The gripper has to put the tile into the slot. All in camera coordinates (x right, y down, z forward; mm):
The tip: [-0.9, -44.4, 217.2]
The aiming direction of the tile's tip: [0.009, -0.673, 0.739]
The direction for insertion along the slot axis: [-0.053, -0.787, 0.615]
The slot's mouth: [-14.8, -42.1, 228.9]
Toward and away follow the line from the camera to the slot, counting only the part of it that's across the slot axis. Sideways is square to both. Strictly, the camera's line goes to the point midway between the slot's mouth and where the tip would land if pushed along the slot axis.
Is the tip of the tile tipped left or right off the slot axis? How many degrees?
right, 3°

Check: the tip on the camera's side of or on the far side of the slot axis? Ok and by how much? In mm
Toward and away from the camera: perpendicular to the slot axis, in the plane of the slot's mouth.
camera's side, 11 mm

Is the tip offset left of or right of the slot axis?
right

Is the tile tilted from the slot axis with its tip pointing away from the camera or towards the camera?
away
